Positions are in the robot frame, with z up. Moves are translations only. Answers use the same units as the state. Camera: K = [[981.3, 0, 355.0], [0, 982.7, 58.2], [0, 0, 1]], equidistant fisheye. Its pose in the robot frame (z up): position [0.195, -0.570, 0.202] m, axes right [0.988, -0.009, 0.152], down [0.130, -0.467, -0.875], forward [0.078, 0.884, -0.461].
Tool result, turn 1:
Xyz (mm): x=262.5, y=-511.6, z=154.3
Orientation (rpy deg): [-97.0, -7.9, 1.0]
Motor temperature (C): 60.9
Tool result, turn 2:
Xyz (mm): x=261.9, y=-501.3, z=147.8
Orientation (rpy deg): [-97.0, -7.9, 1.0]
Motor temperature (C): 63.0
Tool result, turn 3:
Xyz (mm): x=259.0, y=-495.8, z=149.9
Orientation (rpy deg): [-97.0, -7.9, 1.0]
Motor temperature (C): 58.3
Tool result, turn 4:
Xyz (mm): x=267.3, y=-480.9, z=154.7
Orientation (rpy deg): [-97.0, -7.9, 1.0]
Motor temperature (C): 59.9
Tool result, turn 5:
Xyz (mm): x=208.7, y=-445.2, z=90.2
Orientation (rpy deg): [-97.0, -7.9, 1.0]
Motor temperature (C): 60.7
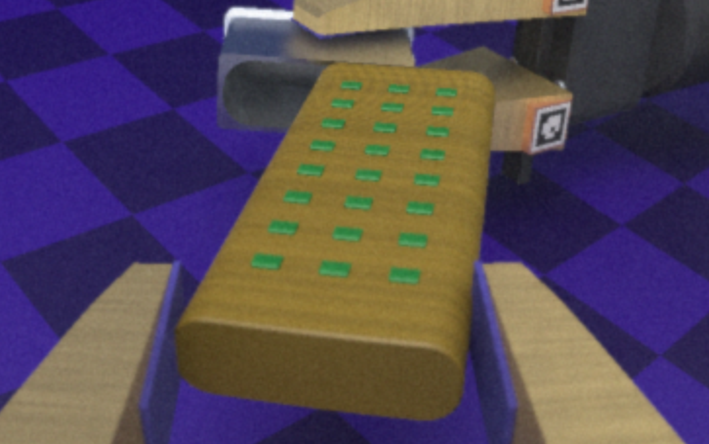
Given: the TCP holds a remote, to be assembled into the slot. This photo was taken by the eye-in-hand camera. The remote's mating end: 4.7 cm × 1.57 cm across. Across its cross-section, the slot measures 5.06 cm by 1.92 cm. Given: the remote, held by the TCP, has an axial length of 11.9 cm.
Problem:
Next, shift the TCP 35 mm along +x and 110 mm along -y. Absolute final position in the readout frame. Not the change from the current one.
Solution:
x=243.7, y=-555.2, z=90.2

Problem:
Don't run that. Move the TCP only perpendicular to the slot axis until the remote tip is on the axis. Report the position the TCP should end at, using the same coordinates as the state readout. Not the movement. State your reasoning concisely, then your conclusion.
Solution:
Now at x=208.7, y=-445.2, z=90.2
Move by x=-23.1, y=-0.9, z=-7.1
x: 208.7 - 23.1 = 185.6
y: -445.2 - 0.9 = -446.1
z: 90.2 - 7.1 = 83.1
Final answer: x=185.6, y=-446.1, z=83.1
